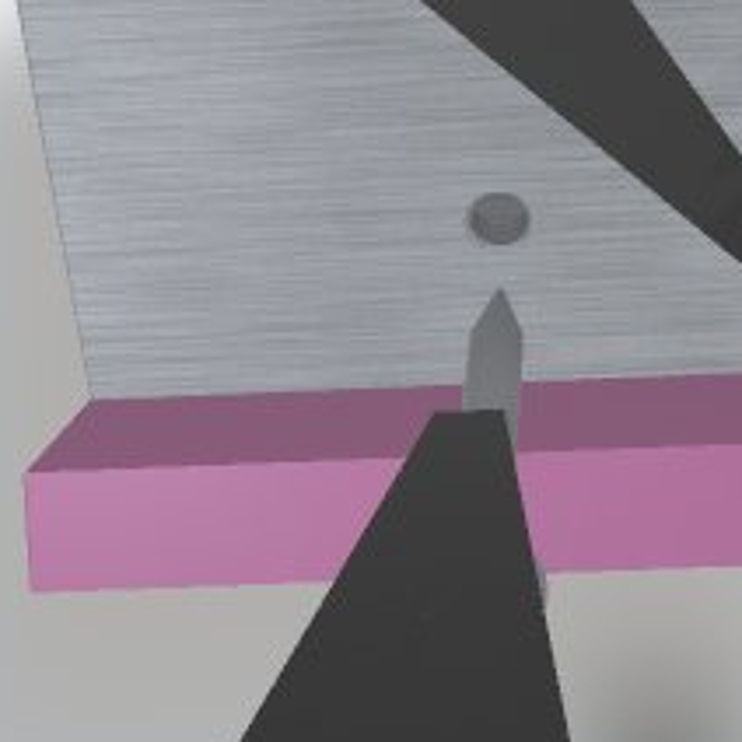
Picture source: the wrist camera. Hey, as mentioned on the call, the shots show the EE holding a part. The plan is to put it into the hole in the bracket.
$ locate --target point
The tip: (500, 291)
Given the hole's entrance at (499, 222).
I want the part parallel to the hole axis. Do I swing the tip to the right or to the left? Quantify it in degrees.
right, 0.1 deg

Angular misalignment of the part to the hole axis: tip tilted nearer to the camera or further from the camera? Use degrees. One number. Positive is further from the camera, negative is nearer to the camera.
-0.4
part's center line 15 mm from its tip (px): (492, 384)
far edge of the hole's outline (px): (497, 248)
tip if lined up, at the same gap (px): (495, 262)
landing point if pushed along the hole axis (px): (504, 251)
